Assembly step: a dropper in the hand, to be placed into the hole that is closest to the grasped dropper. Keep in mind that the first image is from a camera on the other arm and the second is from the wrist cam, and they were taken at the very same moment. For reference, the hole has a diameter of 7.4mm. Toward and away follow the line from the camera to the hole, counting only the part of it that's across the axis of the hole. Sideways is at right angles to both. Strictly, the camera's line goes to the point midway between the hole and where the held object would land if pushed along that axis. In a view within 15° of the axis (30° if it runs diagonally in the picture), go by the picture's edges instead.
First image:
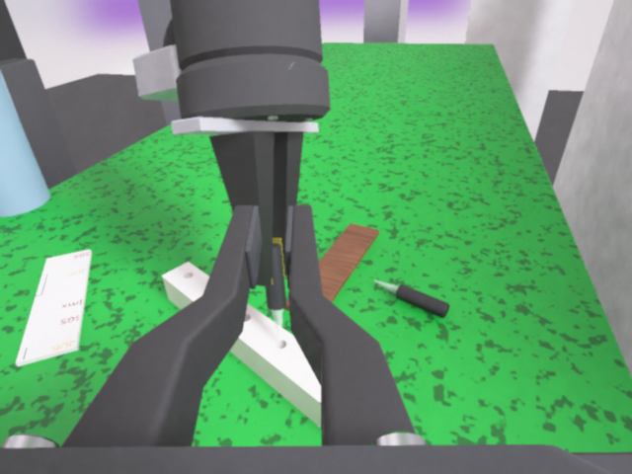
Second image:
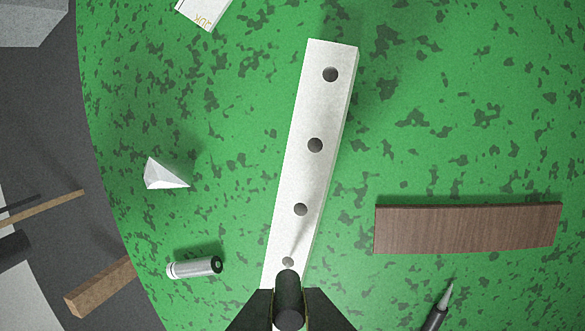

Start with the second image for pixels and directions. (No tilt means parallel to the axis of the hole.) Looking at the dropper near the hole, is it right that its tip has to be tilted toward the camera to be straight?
Yes

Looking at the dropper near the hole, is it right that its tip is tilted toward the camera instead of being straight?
No

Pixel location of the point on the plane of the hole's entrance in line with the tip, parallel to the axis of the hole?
[288, 261]

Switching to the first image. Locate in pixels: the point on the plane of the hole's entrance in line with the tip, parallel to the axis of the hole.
[280, 343]

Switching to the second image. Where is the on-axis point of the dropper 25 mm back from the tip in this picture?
[287, 283]

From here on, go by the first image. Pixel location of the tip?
[280, 339]

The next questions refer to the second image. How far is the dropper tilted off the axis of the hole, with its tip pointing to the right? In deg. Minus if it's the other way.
-10

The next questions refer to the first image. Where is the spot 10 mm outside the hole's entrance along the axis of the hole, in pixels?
[279, 332]

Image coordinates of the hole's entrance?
[280, 344]

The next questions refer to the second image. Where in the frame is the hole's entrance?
[288, 262]

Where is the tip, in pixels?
[287, 264]

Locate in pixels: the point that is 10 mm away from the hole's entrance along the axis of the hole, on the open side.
[282, 271]

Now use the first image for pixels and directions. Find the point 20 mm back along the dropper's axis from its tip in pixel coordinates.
[277, 308]

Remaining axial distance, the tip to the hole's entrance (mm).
3.1 mm

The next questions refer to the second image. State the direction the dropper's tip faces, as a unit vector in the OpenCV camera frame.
[-0.03, -0.01, 1.00]

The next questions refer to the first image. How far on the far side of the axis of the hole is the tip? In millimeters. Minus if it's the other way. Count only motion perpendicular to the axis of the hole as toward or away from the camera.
+0.8
